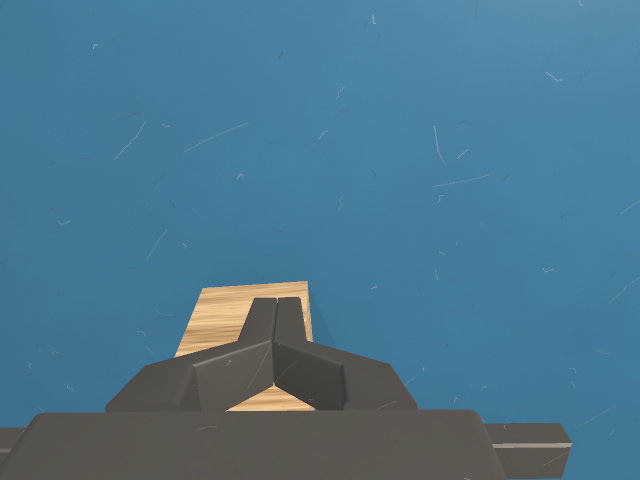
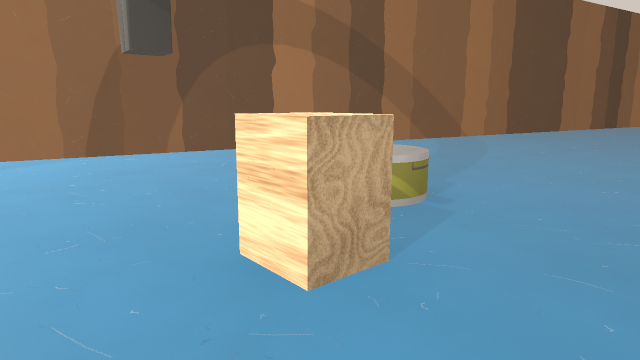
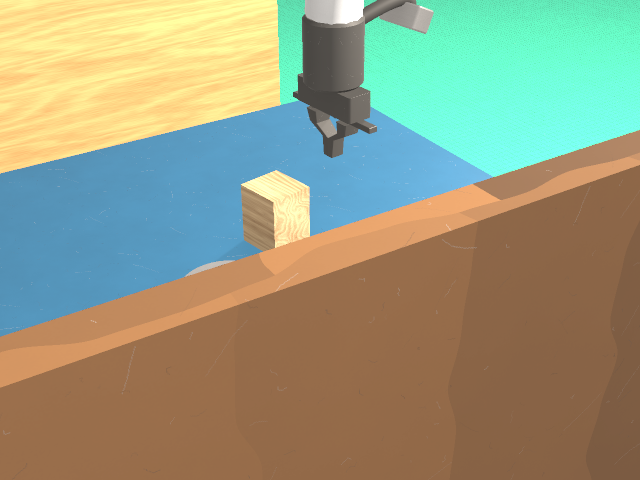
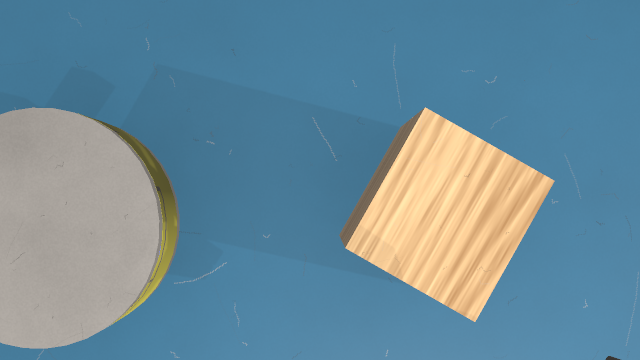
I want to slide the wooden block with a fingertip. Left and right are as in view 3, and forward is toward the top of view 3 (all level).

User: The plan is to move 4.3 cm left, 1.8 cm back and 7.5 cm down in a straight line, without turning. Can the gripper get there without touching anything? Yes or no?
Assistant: No
